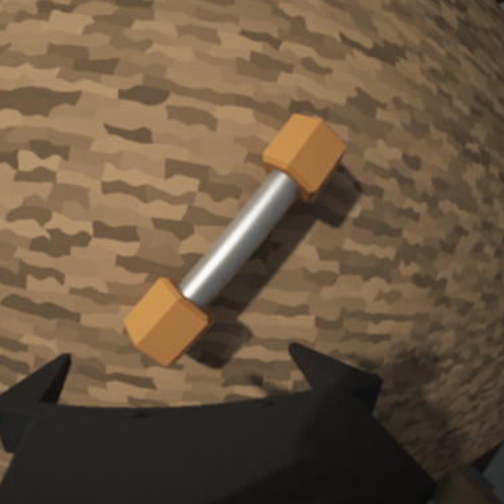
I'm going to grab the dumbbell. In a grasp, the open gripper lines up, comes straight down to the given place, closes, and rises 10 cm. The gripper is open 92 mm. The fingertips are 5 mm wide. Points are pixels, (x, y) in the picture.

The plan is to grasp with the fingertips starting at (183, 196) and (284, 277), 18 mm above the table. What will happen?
It's held firmly, and lifts cleanly.
